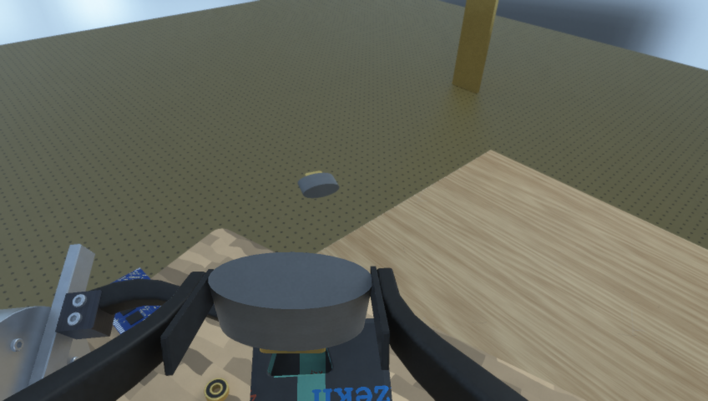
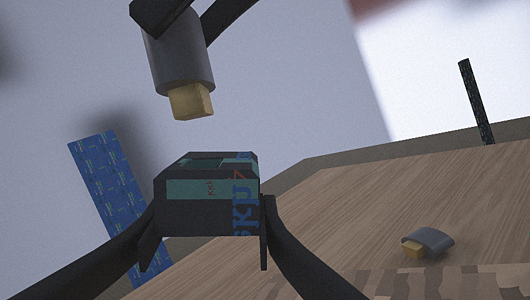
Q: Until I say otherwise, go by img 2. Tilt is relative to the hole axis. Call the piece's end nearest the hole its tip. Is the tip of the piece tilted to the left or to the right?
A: The tip is tilted to the right.

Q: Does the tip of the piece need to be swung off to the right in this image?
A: No.

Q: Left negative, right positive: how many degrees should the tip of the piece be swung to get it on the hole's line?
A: -12°

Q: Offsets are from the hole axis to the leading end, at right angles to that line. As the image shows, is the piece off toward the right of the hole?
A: No

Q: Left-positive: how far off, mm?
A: 2.4 mm

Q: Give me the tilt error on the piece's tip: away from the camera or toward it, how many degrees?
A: Toward the camera, 6°

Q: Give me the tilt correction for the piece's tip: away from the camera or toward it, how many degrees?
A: Away from the camera, 6°

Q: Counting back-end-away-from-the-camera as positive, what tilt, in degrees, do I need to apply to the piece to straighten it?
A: -6 degrees
